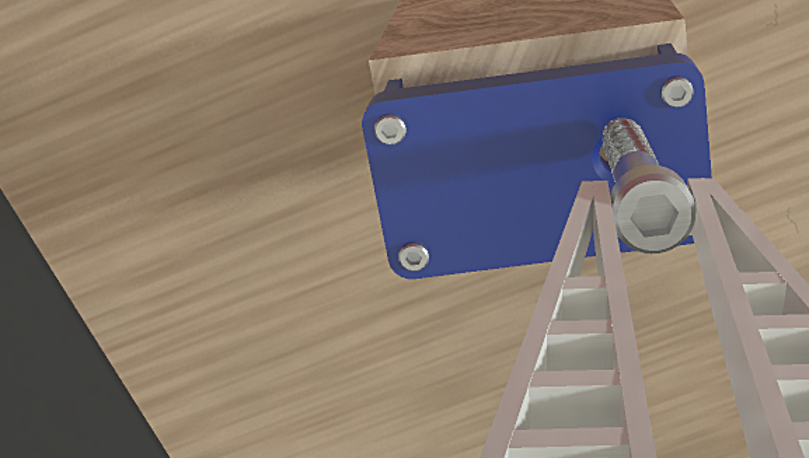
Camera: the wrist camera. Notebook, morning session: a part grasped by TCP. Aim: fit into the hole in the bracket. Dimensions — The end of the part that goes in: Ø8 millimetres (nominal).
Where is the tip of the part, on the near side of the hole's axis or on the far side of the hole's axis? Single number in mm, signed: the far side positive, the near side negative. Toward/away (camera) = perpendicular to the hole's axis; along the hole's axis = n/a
-5

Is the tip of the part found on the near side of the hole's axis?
yes

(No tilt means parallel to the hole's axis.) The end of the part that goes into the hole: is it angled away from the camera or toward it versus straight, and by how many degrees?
Away from the camera, 5°

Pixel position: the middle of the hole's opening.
(621, 157)

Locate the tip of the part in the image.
(622, 137)

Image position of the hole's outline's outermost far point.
(627, 176)

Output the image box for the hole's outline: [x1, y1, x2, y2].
[600, 136, 643, 177]

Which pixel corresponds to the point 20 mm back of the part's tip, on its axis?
(634, 166)

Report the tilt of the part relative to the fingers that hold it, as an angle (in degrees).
15

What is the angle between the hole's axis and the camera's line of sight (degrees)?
21

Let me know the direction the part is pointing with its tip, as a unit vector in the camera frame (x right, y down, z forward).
[-0.01, -0.24, 0.97]

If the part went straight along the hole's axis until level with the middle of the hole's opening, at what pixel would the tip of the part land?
(620, 130)
